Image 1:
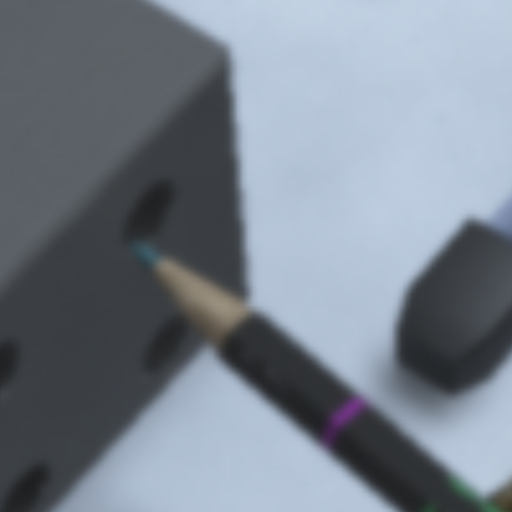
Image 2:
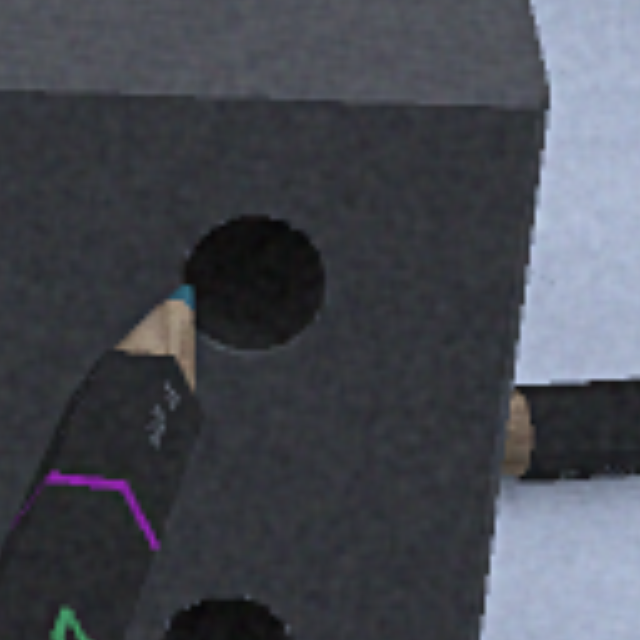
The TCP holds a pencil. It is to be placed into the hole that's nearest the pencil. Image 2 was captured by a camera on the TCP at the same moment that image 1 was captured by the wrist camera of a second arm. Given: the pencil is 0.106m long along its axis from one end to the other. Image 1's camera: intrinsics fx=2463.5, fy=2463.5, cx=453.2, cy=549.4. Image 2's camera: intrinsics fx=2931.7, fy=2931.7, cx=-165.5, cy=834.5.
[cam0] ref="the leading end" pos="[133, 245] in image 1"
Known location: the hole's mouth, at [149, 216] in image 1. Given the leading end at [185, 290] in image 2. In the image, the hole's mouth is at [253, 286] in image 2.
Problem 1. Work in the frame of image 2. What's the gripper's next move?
Swing the pencil's back end 8° right, pivoting on its leading end. Move the pencil 5 mm right. Then guide it straight in.
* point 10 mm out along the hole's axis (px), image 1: [208, 254]
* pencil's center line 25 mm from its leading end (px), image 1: [266, 358]
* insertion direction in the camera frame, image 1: [-0.81, -0.53, 0.26]
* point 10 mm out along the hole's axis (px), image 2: [252, 342]
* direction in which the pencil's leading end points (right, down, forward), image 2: [0.26, -0.54, 0.80]
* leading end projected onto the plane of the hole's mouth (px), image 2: [186, 283]
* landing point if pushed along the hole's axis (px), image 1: [125, 240]
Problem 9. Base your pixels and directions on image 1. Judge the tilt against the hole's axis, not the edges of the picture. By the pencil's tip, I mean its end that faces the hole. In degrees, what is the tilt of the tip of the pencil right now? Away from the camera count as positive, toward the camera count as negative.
+3°
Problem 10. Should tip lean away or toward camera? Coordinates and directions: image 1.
toward
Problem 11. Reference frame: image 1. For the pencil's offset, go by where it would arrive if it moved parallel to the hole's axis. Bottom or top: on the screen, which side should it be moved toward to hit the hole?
top
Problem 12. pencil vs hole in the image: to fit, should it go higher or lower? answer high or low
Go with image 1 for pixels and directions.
high
